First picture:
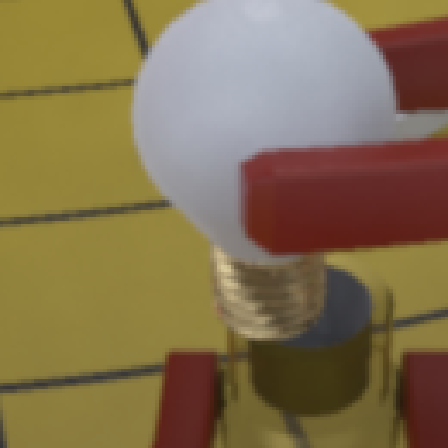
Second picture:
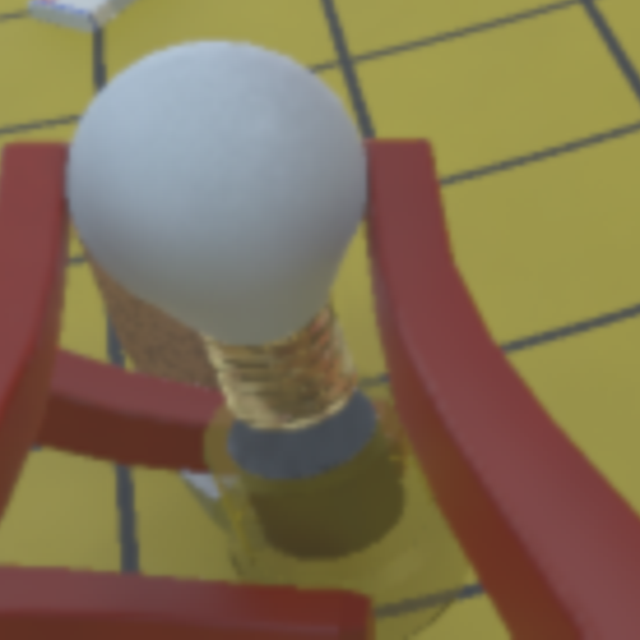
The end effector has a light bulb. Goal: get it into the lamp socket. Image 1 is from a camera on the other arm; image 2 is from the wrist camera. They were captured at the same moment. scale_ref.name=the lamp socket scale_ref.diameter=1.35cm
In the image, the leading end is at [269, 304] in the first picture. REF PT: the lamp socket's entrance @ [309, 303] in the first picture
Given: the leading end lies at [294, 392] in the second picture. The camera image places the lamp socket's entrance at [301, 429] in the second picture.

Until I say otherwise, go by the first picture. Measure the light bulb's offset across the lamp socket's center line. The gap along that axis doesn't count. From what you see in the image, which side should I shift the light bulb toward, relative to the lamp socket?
The right
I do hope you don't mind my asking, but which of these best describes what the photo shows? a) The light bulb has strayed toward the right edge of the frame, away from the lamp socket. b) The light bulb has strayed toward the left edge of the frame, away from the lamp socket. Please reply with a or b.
b
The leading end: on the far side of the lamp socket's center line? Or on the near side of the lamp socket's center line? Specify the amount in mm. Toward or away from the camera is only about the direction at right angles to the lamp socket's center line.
1.0 mm to the near side
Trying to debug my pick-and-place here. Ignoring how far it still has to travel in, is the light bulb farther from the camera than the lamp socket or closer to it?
Closer
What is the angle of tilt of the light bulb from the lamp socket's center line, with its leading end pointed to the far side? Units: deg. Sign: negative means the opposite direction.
0
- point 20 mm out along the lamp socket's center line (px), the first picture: [309, 168]
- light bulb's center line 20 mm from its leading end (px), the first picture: [266, 167]
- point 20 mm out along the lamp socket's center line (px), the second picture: [244, 275]
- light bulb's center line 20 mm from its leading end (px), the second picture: [237, 238]
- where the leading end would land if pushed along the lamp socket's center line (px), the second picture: [297, 399]
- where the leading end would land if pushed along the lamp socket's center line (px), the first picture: [269, 310]
